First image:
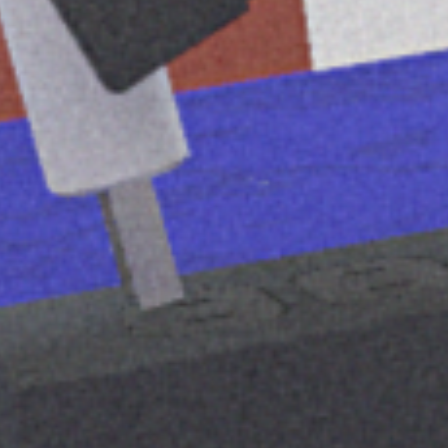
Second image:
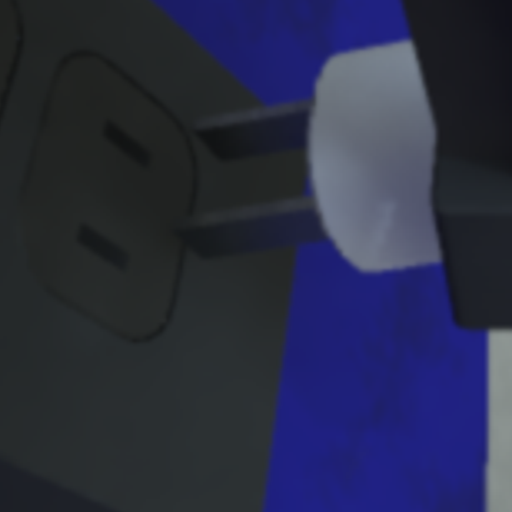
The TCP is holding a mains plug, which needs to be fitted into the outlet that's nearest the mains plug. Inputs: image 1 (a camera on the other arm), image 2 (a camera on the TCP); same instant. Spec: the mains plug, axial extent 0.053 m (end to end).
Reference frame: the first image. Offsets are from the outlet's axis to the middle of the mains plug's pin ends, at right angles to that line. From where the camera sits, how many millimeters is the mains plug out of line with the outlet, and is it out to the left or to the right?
6 mm, to the left
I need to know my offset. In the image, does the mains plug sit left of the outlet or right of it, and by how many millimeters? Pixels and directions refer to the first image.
Left of it, 6 mm
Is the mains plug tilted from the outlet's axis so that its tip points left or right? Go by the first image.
Right
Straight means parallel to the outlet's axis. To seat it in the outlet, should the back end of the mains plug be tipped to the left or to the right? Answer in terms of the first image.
right
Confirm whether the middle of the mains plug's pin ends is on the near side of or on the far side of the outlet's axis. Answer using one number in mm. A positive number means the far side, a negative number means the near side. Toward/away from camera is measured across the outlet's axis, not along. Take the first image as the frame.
-5
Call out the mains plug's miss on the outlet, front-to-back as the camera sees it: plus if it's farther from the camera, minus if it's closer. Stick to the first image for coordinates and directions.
-5 mm
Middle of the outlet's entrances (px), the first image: (200, 310)
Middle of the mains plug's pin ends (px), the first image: (154, 299)
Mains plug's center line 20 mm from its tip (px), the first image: (116, 164)
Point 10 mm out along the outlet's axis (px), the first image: (191, 242)
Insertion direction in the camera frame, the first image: [0.14, 0.99, 0.04]
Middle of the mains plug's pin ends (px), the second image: (195, 189)
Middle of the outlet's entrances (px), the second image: (115, 194)
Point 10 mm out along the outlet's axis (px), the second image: (194, 172)
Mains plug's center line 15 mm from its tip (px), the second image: (321, 168)
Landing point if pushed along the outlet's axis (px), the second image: (168, 197)
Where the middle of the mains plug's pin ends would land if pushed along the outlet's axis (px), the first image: (157, 324)
